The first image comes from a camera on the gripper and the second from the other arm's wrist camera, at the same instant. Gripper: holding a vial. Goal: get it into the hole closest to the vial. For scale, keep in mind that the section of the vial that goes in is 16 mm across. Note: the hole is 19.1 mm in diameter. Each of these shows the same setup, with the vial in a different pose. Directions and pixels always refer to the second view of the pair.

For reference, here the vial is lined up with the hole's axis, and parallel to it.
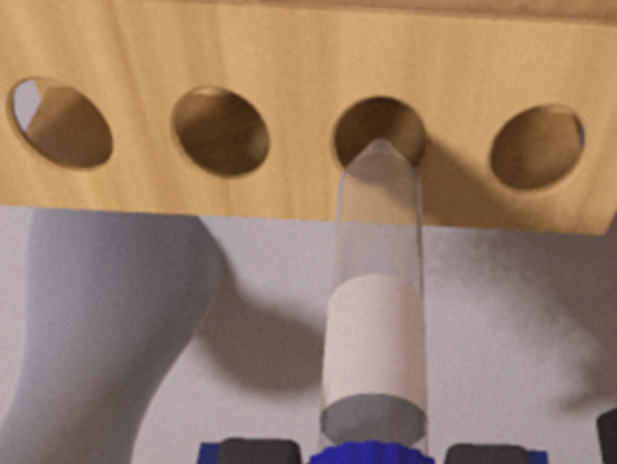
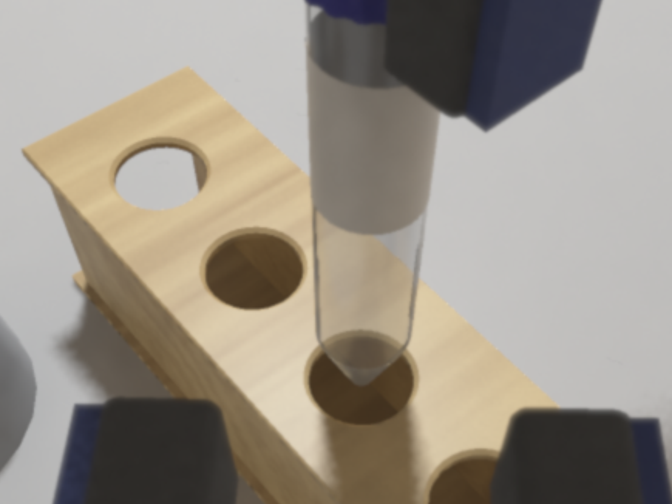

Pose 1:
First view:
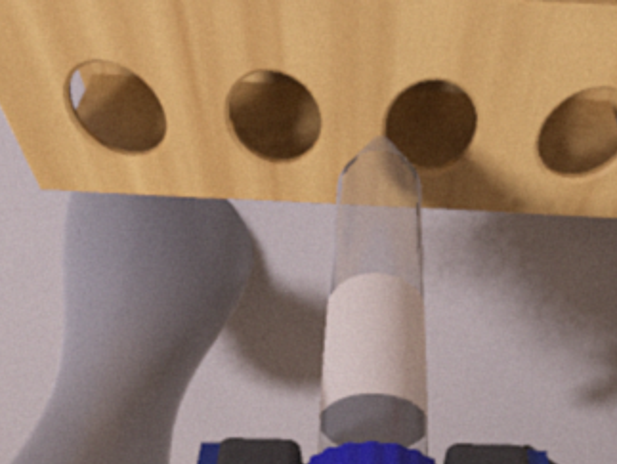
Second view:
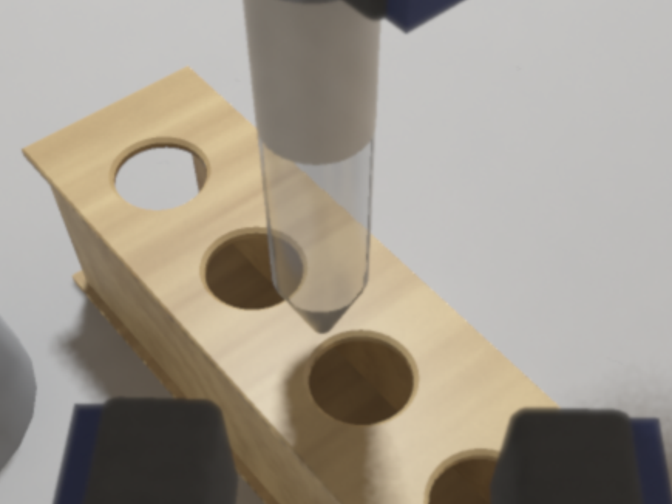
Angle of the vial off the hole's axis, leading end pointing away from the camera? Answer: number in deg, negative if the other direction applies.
0
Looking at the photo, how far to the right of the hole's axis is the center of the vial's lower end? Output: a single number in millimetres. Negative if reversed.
-7
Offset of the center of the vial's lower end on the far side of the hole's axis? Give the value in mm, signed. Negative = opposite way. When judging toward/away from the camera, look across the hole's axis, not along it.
8
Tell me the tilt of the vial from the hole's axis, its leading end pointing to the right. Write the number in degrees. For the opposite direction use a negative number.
0
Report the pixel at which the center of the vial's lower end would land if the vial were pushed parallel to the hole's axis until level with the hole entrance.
[322, 340]

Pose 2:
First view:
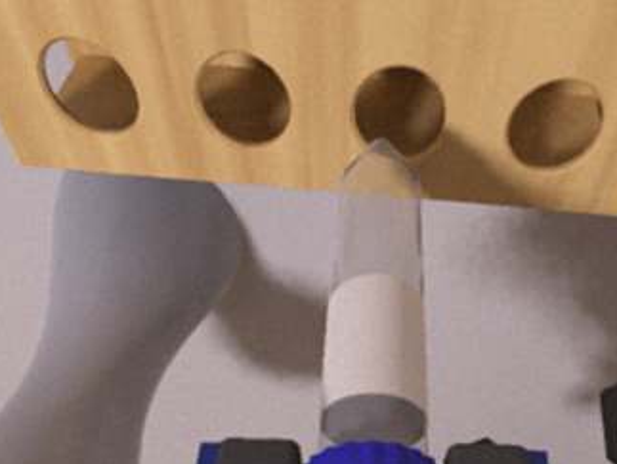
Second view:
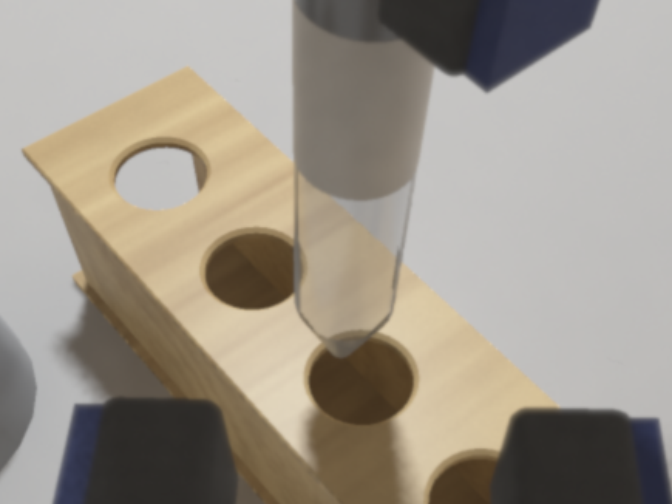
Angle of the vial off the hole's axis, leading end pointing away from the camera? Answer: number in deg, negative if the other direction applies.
2
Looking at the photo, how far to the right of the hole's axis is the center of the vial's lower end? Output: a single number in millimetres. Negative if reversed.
-4
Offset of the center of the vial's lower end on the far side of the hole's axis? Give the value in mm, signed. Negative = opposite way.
1
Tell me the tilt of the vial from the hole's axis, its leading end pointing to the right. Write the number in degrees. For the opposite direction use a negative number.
-2
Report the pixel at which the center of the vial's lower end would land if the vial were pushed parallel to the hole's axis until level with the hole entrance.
[340, 371]

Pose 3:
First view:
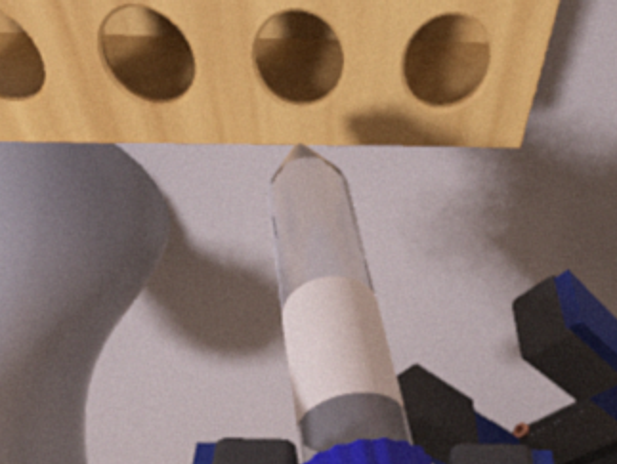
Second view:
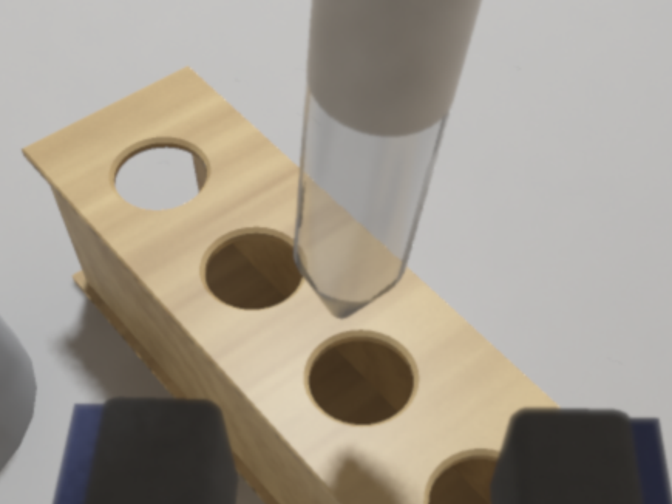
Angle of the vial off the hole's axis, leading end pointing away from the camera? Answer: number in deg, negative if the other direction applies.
5
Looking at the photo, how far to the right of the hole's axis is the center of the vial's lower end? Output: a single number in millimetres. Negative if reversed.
-4
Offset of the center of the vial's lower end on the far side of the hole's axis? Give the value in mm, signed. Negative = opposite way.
-4
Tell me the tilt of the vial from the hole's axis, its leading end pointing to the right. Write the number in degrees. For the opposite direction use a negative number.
-5
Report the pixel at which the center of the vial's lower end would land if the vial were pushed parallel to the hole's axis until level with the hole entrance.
[340, 392]
